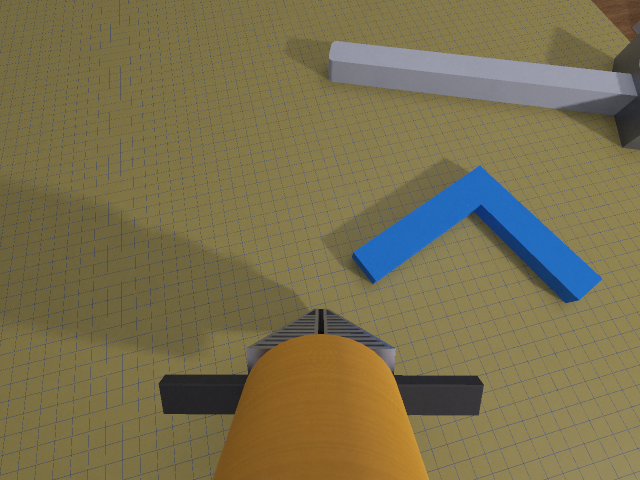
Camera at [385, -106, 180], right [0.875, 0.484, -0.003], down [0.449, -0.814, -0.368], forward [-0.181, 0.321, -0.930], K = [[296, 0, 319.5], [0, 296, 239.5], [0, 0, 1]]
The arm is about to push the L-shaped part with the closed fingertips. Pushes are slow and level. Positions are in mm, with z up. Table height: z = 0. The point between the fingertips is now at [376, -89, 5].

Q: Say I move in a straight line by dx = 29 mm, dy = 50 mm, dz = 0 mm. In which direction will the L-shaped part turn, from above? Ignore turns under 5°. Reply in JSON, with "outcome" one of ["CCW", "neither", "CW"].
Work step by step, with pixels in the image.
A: The push goes from [321, 321] to [402, 270].
In the image, it goes mostly right.
The center of mass is at [471, 230].
The push's line passes through the center of mass.
Pushing right, through the center of mass, slides it with almost no turn.
Answer: {"outcome": "neither"}

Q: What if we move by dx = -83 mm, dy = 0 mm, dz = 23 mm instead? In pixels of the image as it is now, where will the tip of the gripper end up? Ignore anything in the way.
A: [188, 241]
